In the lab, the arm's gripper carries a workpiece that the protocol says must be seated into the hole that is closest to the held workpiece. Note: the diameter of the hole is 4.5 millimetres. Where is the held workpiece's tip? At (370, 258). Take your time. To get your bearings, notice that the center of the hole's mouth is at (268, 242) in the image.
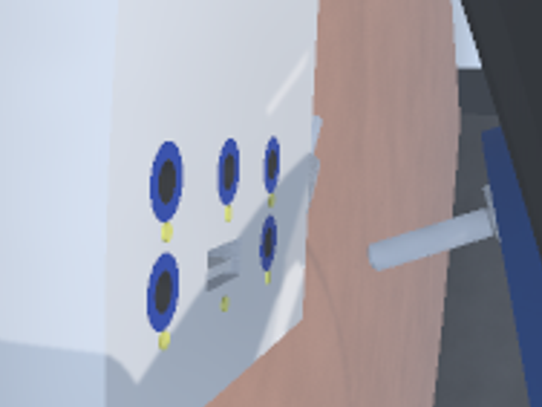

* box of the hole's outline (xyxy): [263, 227, 272, 258]
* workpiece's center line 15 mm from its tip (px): (472, 226)
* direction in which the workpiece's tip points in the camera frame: [-0.94, 0.32, 0.14]
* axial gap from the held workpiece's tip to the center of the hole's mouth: 0.0147 m
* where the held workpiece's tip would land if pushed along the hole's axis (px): (269, 249)

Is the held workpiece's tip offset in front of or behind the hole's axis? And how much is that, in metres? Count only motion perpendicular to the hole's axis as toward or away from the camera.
behind, 0.0010 m

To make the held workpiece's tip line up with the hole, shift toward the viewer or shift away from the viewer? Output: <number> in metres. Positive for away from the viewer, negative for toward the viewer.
-0.0010

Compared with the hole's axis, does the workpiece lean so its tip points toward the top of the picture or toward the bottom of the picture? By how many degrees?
down, 21°

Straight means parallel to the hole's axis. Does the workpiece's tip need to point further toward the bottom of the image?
No
